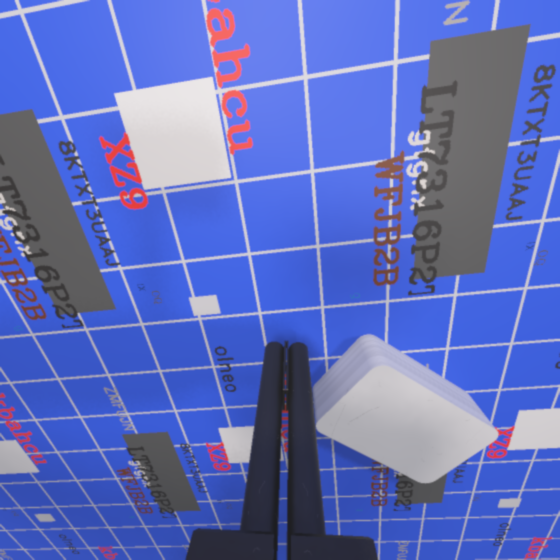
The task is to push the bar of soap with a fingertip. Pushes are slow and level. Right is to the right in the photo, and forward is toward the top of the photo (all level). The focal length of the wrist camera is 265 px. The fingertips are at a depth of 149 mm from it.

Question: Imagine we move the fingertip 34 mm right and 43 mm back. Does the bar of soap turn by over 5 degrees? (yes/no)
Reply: yes

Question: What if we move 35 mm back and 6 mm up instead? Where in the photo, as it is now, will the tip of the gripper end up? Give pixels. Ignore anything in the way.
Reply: (285, 405)

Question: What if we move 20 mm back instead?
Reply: (286, 377)
